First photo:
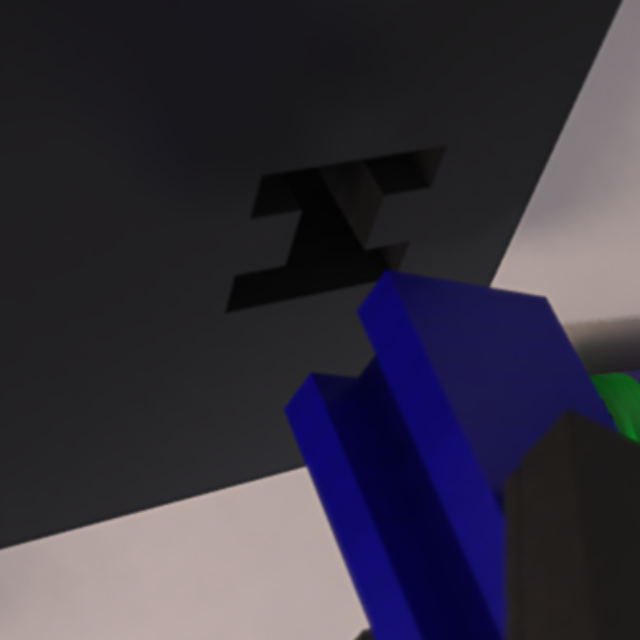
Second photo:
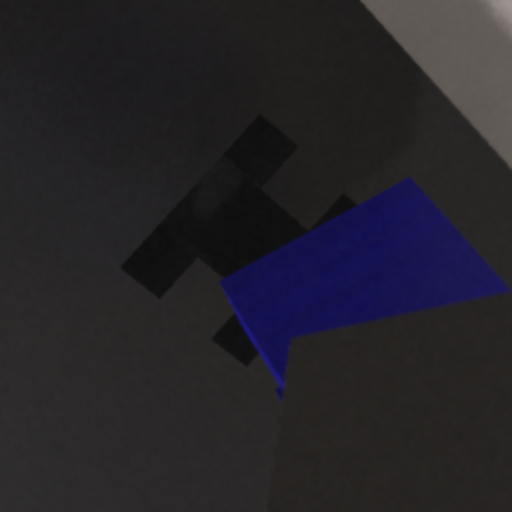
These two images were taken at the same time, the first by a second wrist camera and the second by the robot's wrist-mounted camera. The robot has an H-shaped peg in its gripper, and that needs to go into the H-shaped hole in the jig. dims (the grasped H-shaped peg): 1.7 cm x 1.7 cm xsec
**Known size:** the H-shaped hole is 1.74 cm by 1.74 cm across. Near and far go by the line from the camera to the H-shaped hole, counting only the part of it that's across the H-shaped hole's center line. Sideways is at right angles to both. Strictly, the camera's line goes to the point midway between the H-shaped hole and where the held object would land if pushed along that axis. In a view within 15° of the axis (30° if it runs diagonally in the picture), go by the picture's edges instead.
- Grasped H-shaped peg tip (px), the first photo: x=415, y=352
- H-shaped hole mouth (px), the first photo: x=334, y=230
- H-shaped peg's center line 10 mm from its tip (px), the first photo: x=459, y=445
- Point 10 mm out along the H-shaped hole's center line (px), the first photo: x=384, y=317
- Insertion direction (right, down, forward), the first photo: [-0.47, -0.77, 0.43]
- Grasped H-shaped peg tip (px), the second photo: x=350, y=306
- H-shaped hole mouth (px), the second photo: x=254, y=243
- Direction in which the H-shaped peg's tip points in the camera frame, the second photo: [-0.42, -0.48, 0.77]
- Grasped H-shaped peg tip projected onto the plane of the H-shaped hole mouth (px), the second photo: x=274, y=236
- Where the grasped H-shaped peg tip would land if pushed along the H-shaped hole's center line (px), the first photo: x=348, y=235
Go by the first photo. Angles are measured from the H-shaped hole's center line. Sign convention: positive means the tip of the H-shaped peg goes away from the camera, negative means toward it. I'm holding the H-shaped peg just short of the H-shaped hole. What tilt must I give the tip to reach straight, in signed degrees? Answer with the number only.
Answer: -6
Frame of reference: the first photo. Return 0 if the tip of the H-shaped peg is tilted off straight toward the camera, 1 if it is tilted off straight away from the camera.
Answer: 1
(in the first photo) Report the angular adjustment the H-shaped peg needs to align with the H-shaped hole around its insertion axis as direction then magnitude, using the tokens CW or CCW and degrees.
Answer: CCW 18
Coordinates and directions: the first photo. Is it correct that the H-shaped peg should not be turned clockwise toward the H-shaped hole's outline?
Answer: Yes
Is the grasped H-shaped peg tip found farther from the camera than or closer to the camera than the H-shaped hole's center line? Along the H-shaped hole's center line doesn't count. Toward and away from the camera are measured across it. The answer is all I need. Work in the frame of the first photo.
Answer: Farther
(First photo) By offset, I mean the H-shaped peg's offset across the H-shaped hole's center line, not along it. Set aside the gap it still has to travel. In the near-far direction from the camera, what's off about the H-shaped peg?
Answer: It's too far from the camera.
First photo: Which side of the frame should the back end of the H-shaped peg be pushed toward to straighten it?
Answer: Right
